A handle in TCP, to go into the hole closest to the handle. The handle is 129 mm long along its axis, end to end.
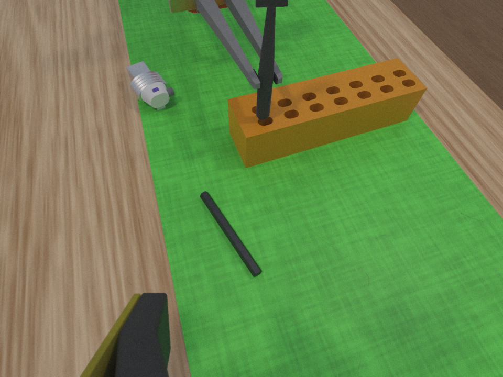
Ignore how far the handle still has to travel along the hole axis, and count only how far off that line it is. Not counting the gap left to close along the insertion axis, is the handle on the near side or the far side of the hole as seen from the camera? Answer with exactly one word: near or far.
far
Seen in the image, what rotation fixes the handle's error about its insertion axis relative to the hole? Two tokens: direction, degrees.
anticlockwise 14
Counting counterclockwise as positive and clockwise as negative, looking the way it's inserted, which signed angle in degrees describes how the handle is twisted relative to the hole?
-14°
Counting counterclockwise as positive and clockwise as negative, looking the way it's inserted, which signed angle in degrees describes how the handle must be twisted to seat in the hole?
14°
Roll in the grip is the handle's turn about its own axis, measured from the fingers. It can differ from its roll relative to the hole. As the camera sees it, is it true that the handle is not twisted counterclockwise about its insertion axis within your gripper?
Yes
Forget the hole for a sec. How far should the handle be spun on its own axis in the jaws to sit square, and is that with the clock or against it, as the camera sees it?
14 degrees against the clock
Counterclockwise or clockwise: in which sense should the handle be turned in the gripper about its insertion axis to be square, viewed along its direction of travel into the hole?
Counterclockwise
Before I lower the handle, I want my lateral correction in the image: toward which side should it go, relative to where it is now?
The right.
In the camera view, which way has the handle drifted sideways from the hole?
To the left
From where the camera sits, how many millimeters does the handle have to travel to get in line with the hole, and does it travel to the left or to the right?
3 mm, to the right
